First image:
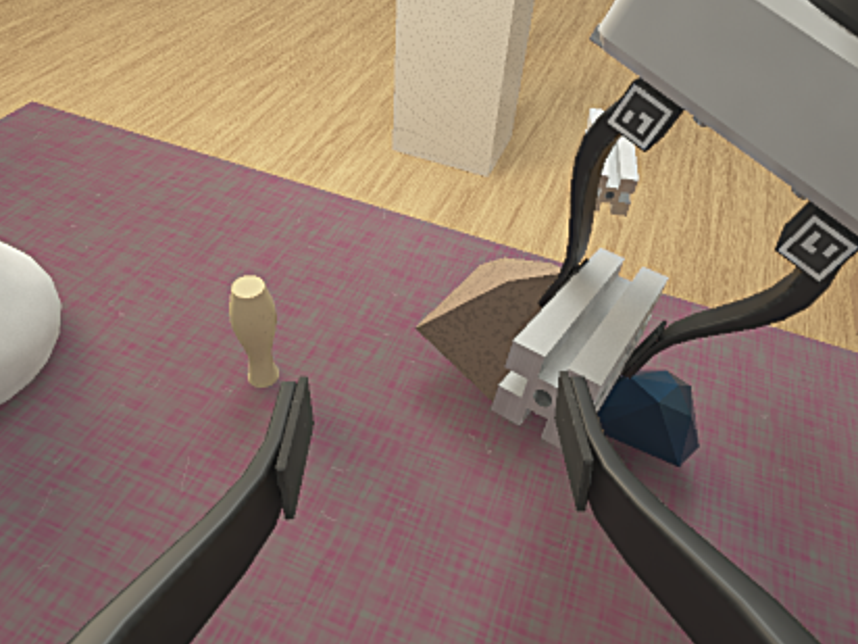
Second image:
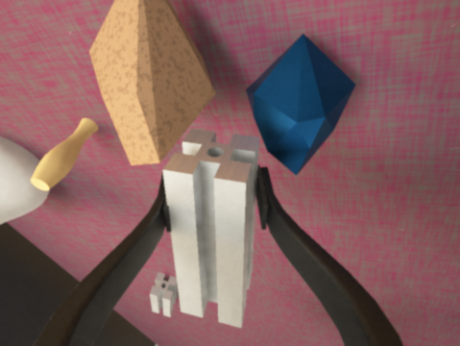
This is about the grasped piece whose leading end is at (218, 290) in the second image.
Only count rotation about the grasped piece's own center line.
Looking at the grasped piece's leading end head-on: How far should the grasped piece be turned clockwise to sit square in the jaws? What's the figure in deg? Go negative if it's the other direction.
+16

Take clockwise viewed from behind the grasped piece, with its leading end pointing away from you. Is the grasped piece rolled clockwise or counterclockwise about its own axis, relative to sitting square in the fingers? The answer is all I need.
clockwise

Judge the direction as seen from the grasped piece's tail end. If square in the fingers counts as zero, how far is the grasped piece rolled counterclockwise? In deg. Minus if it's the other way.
-16
